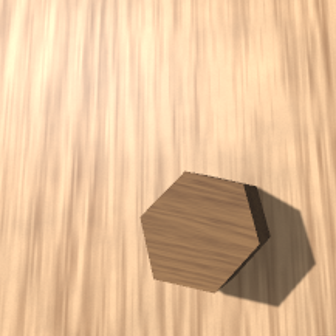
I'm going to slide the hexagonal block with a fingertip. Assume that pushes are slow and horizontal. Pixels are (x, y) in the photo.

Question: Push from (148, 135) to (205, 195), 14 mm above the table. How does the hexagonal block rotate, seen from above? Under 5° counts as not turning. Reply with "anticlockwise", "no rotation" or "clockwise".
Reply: clockwise
